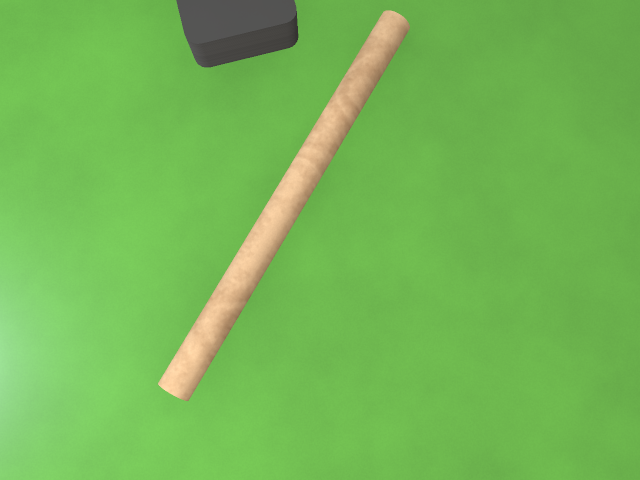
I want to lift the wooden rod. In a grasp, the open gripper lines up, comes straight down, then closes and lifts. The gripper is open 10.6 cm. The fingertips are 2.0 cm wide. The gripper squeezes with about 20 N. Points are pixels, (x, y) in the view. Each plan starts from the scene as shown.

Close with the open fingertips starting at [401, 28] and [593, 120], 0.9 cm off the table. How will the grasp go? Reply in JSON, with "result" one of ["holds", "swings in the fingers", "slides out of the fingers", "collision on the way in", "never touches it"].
{"result": "collision on the way in"}

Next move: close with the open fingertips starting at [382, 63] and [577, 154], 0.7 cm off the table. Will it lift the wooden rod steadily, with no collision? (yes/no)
no

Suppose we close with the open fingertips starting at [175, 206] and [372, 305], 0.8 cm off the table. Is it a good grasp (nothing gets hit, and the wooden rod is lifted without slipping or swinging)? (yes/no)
yes

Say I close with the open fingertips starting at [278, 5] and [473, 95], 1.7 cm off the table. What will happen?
A finger hits the bar of soap on the way in.

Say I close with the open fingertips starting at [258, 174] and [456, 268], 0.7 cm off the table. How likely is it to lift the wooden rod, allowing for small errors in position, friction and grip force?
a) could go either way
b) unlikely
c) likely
c

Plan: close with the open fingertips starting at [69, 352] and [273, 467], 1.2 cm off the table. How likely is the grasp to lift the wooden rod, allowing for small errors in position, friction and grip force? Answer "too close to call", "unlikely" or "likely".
too close to call
